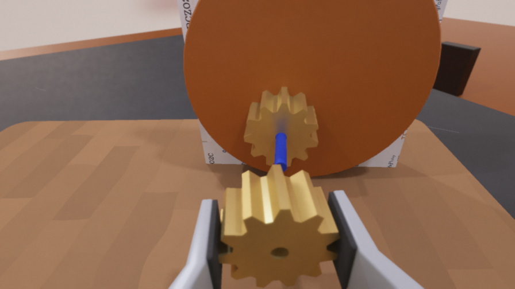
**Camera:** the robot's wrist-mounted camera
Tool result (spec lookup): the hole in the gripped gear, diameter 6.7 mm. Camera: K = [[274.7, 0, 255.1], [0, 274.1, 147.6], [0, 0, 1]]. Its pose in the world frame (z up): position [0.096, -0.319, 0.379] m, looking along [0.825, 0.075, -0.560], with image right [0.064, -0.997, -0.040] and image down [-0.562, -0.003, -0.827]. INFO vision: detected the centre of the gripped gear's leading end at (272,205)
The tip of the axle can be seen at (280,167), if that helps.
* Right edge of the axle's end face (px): (286,167)
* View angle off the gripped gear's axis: 45.2°
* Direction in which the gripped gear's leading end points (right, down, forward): [-0.06, -0.54, 0.84]
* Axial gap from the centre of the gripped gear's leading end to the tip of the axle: 25.0 mm
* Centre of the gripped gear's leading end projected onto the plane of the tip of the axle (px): (274,169)
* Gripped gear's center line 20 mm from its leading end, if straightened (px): (270,246)

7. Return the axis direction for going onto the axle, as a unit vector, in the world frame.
[1.00, -0.02, 0.00]

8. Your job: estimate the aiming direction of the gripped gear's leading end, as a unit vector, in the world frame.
[0.99, 0.12, -0.02]

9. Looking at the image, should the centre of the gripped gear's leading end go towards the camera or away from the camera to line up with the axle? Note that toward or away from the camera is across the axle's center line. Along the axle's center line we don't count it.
Towards

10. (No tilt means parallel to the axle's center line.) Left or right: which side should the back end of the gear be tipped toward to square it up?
Left

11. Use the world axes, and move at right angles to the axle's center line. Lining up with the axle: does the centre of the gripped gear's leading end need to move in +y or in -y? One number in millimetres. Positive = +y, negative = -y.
-3.2
